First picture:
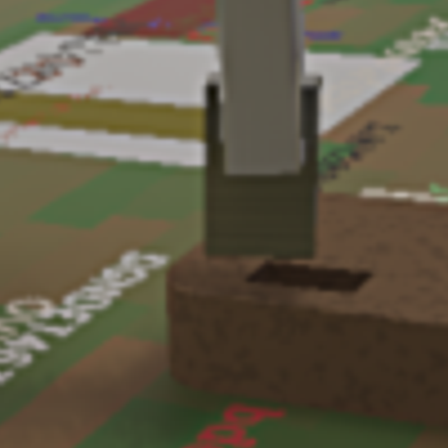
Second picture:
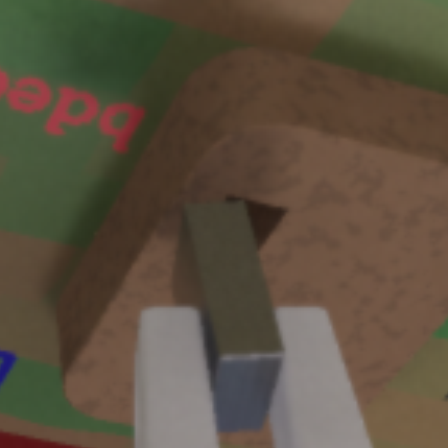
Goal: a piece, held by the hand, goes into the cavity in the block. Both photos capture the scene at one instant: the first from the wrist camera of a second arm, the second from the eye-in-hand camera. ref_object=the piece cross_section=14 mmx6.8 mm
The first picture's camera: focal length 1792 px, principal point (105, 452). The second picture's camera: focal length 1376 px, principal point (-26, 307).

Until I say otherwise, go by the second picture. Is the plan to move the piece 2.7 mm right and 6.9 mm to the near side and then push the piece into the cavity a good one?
No. That move goes the wrong way. Tilt the piece's tail end 2° left and 3° to the near side, pivoting on its tip. Turn it 19° clockwise, as seen from its tail end. Shift the piece 2.7 mm right and 6.9 mm to the far side. Then push it straight in.
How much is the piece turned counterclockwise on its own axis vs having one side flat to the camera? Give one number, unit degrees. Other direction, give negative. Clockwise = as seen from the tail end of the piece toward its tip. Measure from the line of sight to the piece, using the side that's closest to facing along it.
-16
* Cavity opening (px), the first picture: (309, 276)
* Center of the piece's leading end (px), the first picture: (260, 250)
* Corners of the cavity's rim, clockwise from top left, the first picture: (243, 280), (266, 260), (374, 272), (354, 294)
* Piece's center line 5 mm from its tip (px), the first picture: (261, 213)
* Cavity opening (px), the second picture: (229, 244)
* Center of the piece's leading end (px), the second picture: (205, 242)
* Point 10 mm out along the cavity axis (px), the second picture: (241, 306)
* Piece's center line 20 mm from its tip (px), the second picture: (239, 380)
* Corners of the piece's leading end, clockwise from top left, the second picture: (183, 202), (243, 199), (226, 279), (169, 282)
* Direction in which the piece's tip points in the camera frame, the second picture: [-0.07, -0.77, 0.63]
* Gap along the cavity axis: 5.2 mm
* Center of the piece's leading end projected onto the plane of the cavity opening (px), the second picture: (199, 210)
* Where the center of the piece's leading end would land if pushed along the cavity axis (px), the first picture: (261, 289)
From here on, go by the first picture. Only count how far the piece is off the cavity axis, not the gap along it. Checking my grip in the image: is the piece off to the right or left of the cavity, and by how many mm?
Left, 6.2 mm
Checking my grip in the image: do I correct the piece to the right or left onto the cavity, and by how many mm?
Right, 6.2 mm
